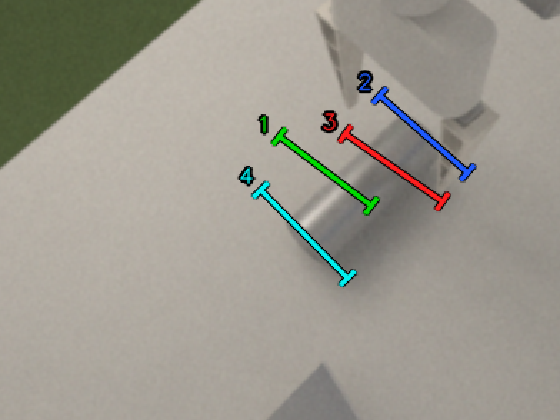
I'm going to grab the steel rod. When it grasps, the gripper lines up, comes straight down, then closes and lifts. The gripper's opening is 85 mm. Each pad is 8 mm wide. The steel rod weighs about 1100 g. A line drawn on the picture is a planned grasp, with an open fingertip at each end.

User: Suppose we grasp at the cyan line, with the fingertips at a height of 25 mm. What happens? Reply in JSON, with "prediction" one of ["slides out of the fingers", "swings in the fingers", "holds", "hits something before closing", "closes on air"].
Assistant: {"prediction": "slides out of the fingers"}
